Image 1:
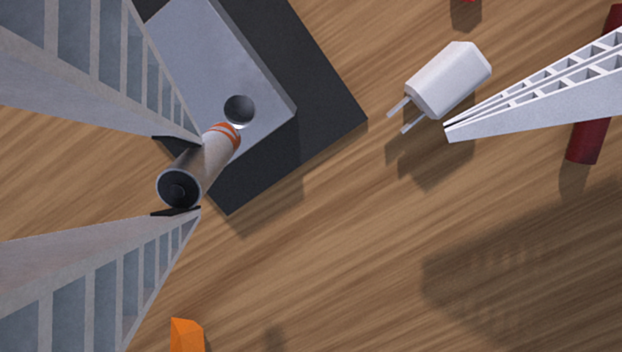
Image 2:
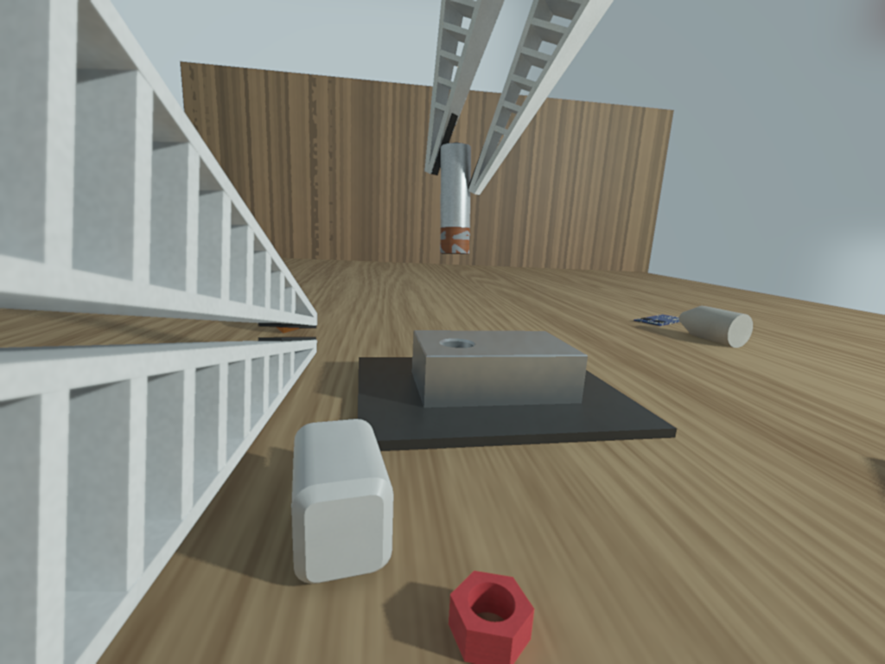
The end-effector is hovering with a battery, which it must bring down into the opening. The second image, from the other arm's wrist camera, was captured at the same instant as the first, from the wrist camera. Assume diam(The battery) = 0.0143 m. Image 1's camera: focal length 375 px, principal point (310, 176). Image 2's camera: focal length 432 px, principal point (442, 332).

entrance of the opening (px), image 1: (238, 110)
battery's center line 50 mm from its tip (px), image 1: (178, 190)
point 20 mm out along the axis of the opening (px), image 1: (230, 118)

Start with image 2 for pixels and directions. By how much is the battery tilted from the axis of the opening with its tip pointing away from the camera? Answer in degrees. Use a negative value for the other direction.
-4
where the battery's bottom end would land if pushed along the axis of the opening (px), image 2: (449, 343)

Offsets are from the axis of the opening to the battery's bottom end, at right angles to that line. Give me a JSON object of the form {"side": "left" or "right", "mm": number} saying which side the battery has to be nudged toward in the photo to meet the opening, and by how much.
{"side": "right", "mm": 4.0}

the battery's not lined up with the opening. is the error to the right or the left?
to the left
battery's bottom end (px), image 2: (454, 254)

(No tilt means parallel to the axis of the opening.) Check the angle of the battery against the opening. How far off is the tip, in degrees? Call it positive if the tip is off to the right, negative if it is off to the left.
+2°
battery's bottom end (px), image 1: (224, 137)
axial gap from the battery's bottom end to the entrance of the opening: 0.0454 m
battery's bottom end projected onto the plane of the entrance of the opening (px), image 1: (244, 116)
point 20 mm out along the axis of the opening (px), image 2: (459, 305)
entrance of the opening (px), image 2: (457, 343)

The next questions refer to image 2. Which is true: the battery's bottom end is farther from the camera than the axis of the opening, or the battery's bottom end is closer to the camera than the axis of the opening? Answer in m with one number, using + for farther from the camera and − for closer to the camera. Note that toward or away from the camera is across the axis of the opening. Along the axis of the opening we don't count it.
-0.0016

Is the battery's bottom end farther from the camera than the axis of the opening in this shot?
no

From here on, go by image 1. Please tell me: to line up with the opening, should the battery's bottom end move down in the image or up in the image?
up
